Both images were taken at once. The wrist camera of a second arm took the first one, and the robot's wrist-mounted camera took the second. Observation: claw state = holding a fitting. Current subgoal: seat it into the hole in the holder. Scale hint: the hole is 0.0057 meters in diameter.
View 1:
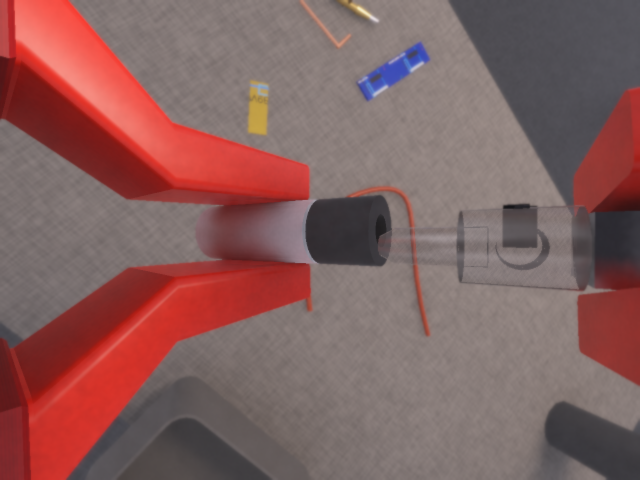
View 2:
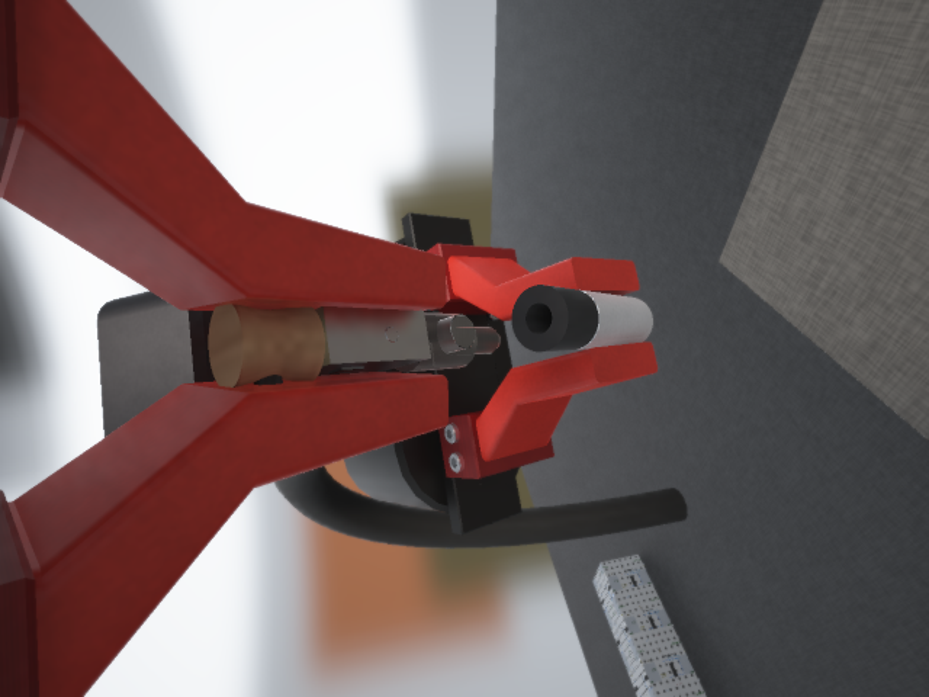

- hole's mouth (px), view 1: [381, 230]
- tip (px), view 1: [381, 245]
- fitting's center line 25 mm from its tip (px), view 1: [615, 248]
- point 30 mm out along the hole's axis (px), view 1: [616, 228]
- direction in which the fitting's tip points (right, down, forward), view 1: [-0.87, 0.00, 0.49]
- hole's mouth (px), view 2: [538, 318]
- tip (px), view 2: [494, 340]
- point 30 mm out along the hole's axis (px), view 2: [413, 313]
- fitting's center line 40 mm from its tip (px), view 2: [292, 344]
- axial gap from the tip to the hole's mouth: 2.9 mm
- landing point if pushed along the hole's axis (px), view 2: [504, 340]
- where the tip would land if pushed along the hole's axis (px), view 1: [362, 245]

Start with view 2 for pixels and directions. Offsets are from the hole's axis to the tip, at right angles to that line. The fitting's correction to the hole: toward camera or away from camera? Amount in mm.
Toward camera, 7.7 mm.

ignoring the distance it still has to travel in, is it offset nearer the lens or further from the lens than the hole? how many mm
further from the lens, 7.7 mm

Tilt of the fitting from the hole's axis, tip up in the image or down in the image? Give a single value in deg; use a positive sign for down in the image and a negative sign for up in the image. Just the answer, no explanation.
0

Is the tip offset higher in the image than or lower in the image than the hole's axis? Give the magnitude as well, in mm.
lower, 4.1 mm

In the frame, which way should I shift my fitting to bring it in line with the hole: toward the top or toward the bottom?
top

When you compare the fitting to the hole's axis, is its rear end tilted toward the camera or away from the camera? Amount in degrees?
0°
